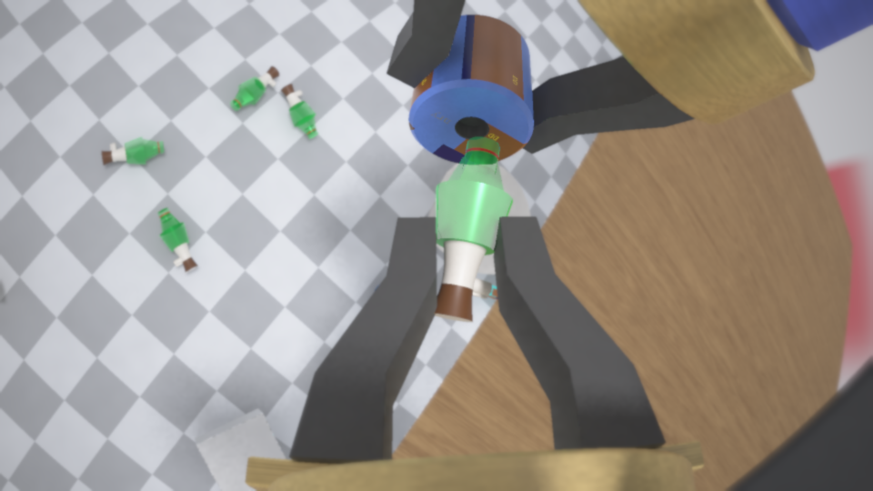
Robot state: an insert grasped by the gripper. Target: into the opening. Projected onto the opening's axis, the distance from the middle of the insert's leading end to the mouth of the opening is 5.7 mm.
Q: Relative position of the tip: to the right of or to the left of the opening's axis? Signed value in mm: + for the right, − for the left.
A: +3.7
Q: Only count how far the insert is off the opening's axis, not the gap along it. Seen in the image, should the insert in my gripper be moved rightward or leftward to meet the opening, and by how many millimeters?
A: Leftward, 3.7 mm
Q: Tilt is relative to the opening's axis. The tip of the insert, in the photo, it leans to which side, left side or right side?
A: right
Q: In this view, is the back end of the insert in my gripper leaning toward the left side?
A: Yes
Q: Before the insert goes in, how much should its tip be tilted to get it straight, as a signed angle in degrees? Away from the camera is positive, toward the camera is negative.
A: +15°
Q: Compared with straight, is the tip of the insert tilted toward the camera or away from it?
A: The tip is tilted 15° toward the camera.
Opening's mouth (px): (472,128)
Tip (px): (484,144)
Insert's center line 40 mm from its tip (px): (458,281)
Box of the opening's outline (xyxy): [455, 117, 488, 139]
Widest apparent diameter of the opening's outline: 33 px
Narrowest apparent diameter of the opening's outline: 22 px
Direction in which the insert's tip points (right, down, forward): [0.20, -0.96, 0.22]
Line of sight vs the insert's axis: 65°
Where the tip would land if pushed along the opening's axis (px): (484,129)
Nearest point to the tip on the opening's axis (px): (471,143)
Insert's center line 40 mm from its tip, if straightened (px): (477,271)
